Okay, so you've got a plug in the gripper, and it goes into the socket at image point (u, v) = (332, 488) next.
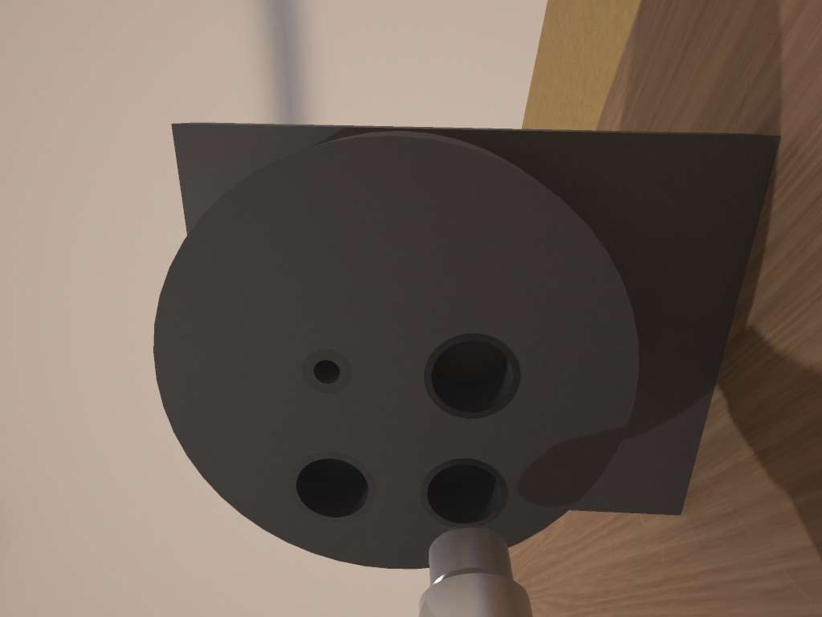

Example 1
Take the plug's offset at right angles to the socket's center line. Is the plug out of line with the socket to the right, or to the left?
right
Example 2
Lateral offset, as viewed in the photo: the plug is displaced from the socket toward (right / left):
Right
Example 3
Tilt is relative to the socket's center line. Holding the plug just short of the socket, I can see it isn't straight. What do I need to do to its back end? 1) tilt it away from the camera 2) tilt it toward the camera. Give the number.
2
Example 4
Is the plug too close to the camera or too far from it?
Too far
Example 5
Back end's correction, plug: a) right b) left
b
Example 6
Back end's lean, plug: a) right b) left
a
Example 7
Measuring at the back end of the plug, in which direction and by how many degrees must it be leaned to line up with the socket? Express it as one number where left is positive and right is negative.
+4°
